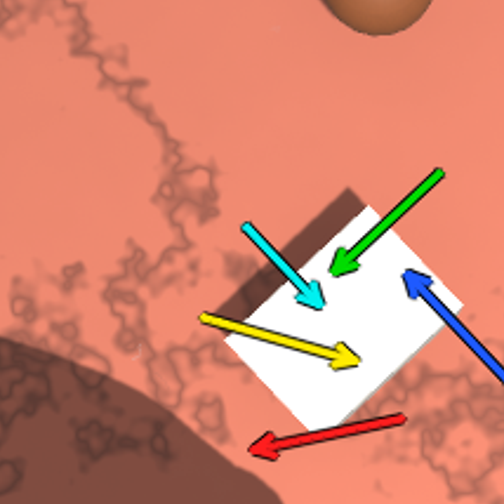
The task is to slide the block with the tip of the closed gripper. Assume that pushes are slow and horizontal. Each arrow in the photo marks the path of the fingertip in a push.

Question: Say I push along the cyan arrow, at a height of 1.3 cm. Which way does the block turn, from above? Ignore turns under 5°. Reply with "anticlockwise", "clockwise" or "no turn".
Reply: no turn
